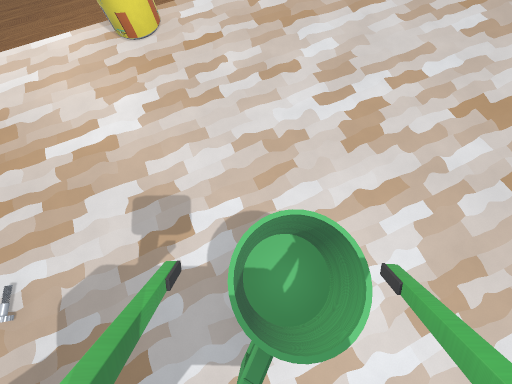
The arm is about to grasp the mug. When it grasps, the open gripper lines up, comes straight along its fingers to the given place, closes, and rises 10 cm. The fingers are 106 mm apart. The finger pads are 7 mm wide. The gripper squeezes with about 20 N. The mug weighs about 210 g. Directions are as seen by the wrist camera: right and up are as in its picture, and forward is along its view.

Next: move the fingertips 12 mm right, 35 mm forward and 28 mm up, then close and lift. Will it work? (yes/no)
no

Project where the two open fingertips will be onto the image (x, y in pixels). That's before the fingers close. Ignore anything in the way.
(214, 208) and (369, 209)
